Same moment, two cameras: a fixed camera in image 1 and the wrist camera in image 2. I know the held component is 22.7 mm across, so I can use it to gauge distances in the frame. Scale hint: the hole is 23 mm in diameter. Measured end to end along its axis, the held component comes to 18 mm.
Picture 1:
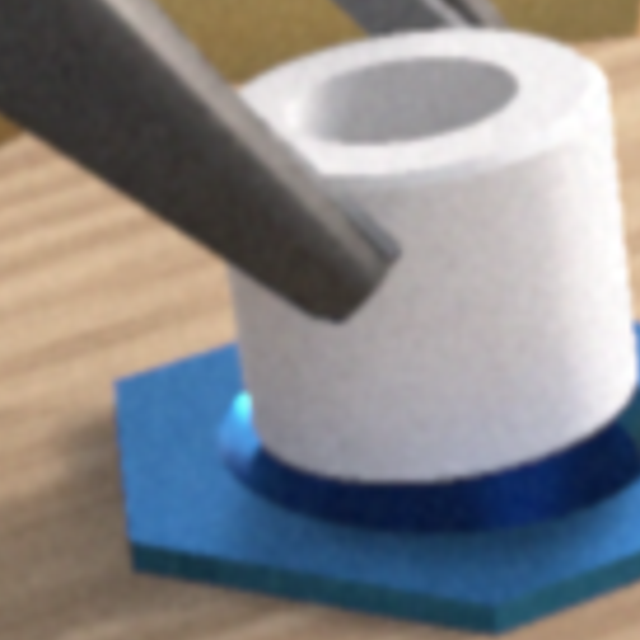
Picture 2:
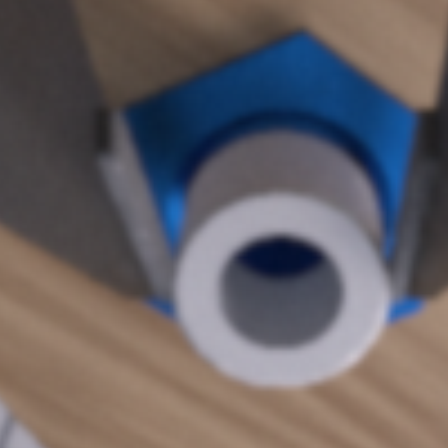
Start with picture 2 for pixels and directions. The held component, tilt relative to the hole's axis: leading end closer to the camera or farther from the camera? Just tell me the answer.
farther

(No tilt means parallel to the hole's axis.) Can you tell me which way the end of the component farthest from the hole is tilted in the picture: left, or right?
Left

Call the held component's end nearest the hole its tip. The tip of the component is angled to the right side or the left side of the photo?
It is angled to the right side.

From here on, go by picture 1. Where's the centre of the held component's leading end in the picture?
[441, 390]

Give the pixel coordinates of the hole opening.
[443, 432]

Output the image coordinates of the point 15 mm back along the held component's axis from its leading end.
[409, 151]

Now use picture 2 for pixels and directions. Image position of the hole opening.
[280, 217]

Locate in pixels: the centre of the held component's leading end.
[281, 227]

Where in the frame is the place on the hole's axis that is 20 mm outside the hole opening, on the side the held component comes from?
[288, 303]

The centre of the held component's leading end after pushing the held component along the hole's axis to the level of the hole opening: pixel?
[280, 217]

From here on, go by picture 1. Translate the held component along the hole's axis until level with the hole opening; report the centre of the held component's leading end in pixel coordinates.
[442, 432]
